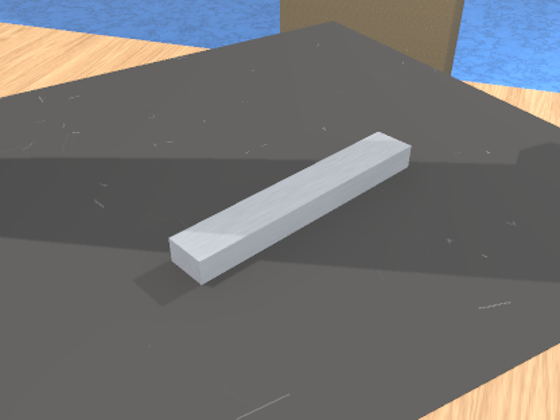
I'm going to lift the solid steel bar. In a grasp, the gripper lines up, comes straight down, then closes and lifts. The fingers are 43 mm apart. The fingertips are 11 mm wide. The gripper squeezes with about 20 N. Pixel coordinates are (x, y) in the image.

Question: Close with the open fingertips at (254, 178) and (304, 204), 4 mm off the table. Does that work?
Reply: No.
